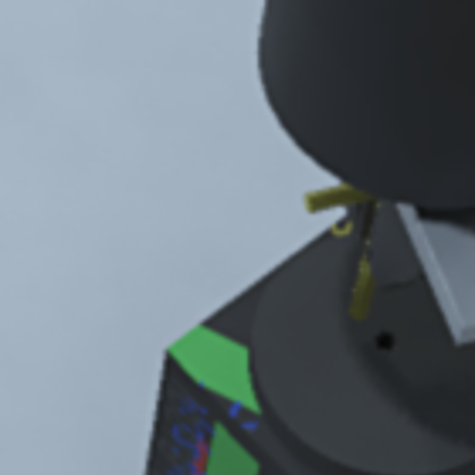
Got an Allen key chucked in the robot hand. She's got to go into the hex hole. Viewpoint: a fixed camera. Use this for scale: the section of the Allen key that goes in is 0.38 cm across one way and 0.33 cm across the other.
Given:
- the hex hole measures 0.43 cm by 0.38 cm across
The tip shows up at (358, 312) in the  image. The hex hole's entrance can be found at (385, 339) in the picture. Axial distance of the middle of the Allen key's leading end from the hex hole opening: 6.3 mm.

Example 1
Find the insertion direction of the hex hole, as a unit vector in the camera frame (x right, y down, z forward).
[-0.04, 0.59, 0.81]

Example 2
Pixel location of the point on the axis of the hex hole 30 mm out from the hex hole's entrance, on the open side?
(408, 259)

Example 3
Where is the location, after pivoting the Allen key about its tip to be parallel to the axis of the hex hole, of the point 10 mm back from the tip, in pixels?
(365, 286)

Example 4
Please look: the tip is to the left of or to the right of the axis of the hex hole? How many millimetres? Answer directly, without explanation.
6.3 mm left

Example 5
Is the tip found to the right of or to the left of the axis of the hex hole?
left

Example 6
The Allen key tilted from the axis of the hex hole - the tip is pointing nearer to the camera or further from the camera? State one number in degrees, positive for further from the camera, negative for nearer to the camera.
0

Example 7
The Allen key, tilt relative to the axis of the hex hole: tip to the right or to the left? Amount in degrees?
0 deg

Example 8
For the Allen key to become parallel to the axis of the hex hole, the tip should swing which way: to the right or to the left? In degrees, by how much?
0 deg

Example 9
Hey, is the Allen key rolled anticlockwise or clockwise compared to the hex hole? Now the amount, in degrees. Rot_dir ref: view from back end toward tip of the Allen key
Unclear from this view: probably between 64 deg clockwise and 18 deg clockwise. I'd look again from closer, or from another side.
